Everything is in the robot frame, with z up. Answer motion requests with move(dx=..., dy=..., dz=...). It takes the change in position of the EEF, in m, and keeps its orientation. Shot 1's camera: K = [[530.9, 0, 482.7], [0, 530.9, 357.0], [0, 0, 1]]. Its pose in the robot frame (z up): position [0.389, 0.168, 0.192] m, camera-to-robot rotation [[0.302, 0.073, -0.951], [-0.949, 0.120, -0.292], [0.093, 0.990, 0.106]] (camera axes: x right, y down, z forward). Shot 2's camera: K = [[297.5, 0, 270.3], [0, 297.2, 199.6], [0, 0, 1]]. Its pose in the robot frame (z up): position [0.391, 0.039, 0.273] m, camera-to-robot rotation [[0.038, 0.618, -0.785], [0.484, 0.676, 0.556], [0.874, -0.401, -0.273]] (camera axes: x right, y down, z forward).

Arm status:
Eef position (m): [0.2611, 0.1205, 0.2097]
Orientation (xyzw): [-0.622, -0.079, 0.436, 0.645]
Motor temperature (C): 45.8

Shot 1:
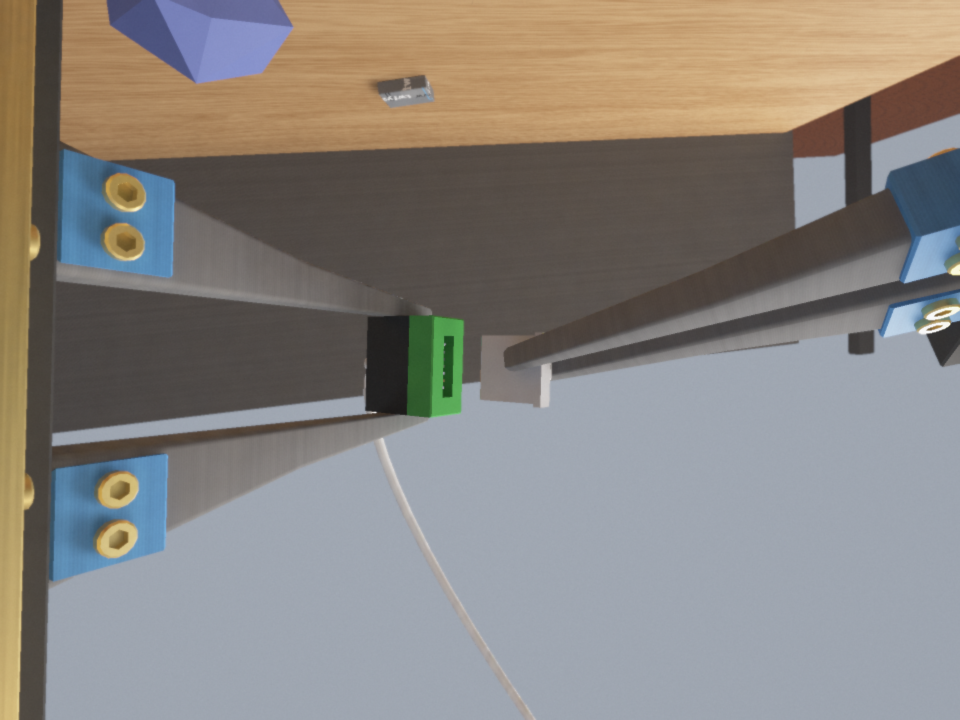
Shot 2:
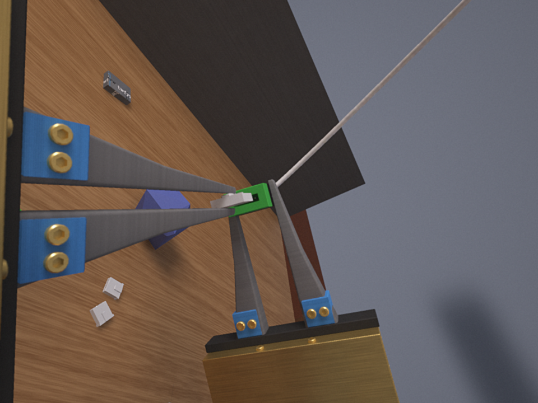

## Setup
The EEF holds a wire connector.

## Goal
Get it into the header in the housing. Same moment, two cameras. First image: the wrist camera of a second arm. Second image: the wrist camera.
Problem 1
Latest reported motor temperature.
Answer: 45.8 C

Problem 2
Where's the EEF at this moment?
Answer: [0.2611, 0.1205, 0.2097]

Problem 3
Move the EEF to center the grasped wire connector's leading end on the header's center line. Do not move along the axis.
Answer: move(dx=0.0000, dy=0.0000, dz=0.0001)
